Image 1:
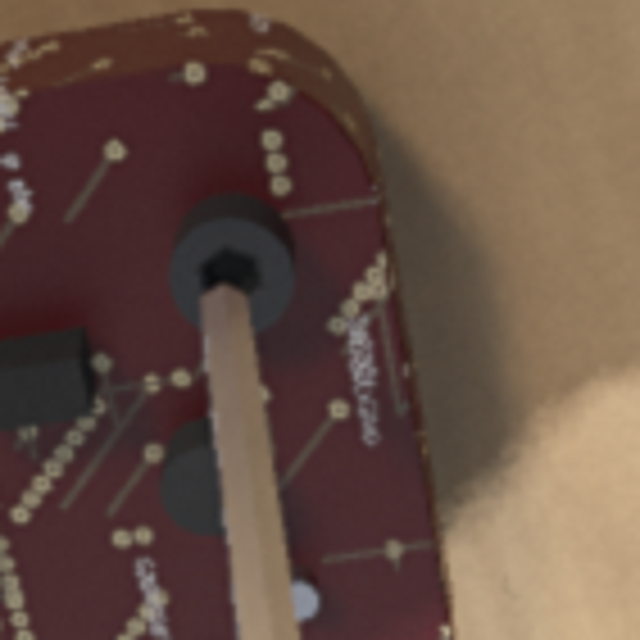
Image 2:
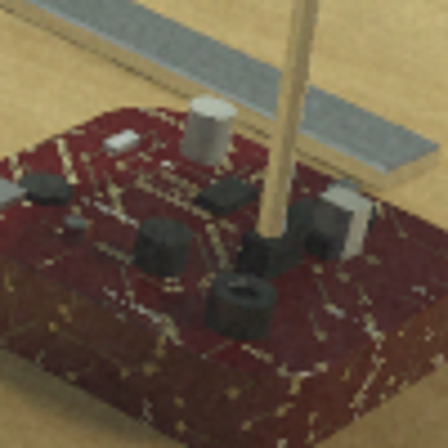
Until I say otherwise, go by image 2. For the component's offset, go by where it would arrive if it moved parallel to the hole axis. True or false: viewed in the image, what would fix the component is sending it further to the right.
False
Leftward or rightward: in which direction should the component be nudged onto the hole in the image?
Leftward
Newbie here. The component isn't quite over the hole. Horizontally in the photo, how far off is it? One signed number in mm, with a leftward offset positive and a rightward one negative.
-1.3 mm
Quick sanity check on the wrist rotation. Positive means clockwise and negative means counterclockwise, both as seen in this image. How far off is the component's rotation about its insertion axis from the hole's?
9.3°
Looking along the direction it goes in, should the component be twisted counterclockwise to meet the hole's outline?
Yes.
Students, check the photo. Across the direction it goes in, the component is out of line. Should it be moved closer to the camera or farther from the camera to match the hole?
Farther
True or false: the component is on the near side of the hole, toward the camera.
True
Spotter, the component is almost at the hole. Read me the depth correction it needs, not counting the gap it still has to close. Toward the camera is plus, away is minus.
-0.8 mm
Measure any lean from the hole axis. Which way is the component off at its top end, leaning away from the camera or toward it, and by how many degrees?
Toward the camera, 3.4°
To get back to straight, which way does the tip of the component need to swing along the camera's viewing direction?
Toward the camera
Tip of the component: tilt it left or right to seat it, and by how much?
Left by 4.2°
